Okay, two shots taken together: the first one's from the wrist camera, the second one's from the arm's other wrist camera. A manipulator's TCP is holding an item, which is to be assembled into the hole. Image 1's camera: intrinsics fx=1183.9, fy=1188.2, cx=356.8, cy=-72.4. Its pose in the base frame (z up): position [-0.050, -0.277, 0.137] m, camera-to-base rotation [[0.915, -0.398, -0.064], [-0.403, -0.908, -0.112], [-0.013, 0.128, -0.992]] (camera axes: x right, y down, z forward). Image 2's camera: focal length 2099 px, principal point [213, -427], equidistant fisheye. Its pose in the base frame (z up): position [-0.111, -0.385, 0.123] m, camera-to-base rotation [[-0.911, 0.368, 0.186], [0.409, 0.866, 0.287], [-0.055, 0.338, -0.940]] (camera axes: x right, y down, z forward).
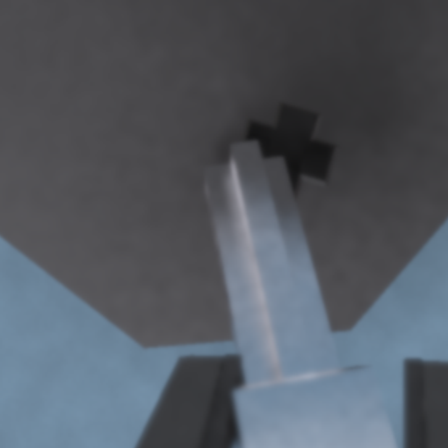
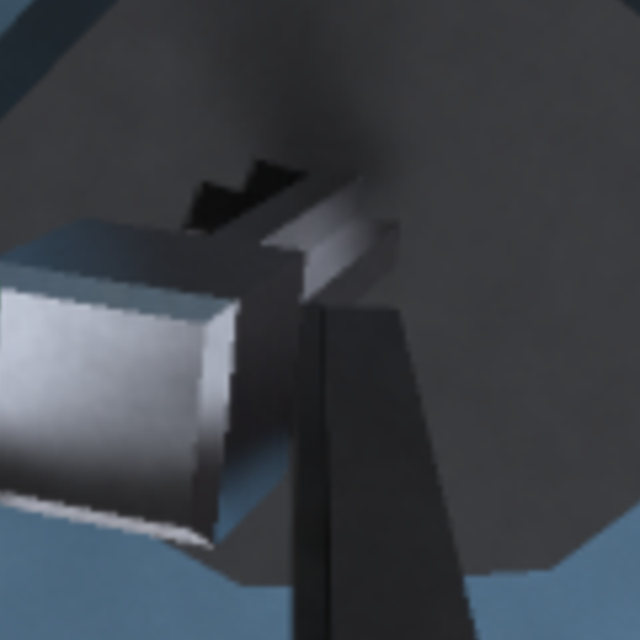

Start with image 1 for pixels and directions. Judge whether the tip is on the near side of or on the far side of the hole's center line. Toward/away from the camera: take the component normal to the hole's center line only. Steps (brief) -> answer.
Image 1: tip at [243, 169], hole at [287, 153]
Image 2: tip at [335, 235], hole at [265, 227]
Let g be the gap along the axis, d the offset away from image 1's camera, and s the offset to the right in image 1
s ≈ -4.1 mm
In image 1 it looks 2.6 mm out along the axis: 0.32 g + 0.95 d + 0.05 s = 2.6
In image 2 it looks 0.2 mm out along the axis: 0.61 g - 0.77 d - 0.18 s = 0.2
Solving: g = 2.0 mm, d = 2.3 mm
Answer: Far side
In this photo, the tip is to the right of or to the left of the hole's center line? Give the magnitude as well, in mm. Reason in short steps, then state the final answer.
Tip at [243, 169], hole at [287, 153]
Gap along the axis ≈ 2.1 mm
Pushed straight in, it lands at [245, 162]
Its miss has a component of 38.0 px left
Scale that way ≈ 9.34 px/mm
Offset = 38.0 / 9.34 = 4.1 mm
Answer: 4.1 mm left
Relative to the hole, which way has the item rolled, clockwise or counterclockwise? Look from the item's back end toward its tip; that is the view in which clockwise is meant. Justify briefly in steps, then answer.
Across its tip, its midline runs from [203, 174] to [282, 164]
Matched to the hole, that would run from [205, 165] to [280, 172]
So it's rolled about 17° counterclockwise
Answer: Counterclockwise
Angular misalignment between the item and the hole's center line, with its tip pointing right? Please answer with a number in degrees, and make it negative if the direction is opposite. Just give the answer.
-21
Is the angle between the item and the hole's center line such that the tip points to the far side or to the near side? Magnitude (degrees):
22° to the near side
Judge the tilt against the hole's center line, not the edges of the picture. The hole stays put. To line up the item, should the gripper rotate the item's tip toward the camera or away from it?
Rotate the tip 22° away from the camera.
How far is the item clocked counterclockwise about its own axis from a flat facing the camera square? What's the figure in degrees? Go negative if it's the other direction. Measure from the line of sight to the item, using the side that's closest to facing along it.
-10
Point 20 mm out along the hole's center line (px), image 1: [271, 223]
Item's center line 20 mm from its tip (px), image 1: [278, 322]
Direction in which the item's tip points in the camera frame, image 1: [-0.24, -0.54, 0.81]
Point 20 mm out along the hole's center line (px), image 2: [252, 437]
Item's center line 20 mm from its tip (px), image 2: [244, 302]
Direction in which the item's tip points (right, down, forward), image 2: [0.30, 0.12, 0.95]
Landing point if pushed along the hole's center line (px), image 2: [335, 215]
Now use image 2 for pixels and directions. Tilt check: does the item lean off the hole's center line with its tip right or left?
Right
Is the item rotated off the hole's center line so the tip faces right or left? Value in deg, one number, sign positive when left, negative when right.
-15
